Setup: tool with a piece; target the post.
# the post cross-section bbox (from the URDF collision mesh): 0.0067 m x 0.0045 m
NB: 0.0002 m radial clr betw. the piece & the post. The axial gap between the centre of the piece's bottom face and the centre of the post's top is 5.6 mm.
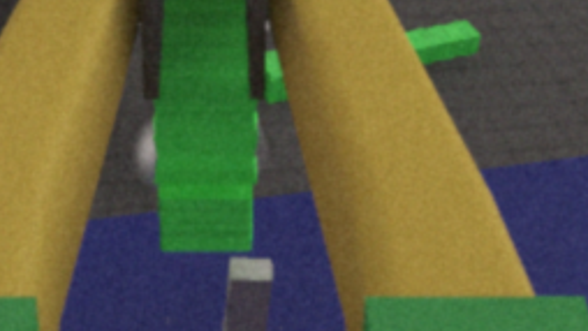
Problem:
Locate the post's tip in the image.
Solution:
(251, 269)
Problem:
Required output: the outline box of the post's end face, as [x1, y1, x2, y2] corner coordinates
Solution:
[230, 257, 272, 280]
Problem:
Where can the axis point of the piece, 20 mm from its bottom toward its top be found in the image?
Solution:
(205, 127)
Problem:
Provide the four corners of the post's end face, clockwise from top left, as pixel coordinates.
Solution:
(230, 257), (271, 259), (272, 280), (230, 278)
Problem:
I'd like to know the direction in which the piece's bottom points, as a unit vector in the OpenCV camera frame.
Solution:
[0.00, 0.89, 0.46]
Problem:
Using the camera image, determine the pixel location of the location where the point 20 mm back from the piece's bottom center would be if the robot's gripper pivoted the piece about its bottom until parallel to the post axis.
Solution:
(214, 127)
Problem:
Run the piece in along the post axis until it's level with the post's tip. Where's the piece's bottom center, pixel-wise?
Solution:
(203, 250)
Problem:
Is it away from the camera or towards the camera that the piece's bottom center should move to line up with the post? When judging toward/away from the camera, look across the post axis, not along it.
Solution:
towards
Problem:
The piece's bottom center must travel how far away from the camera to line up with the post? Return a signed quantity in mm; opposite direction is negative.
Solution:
-2.9
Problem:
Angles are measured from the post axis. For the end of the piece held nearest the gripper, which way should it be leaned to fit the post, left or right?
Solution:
right
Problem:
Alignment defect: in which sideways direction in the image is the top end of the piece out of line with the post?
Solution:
Left
